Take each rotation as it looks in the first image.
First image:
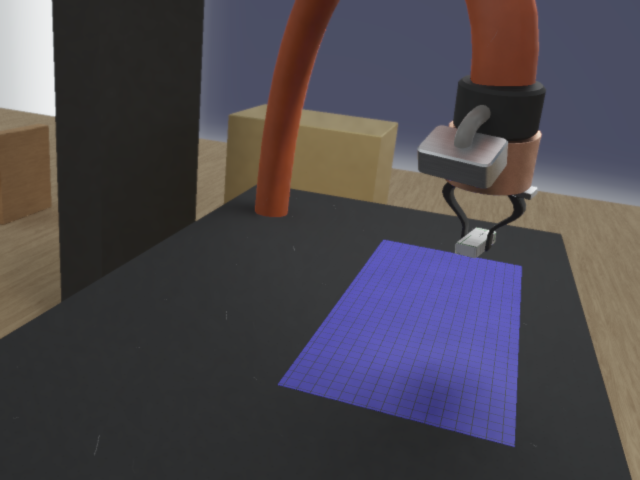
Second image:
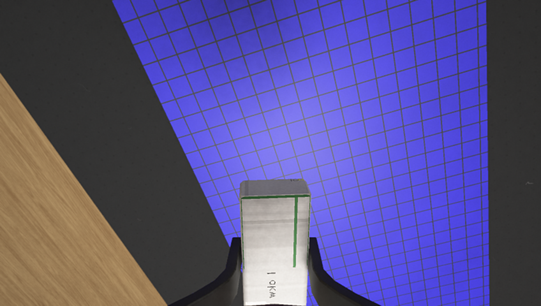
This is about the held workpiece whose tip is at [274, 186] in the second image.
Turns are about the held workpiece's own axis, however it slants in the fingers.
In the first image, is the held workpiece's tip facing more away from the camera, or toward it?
Toward
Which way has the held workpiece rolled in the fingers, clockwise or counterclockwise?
Counterclockwise
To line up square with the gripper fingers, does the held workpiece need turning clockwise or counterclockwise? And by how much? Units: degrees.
4 degrees clockwise
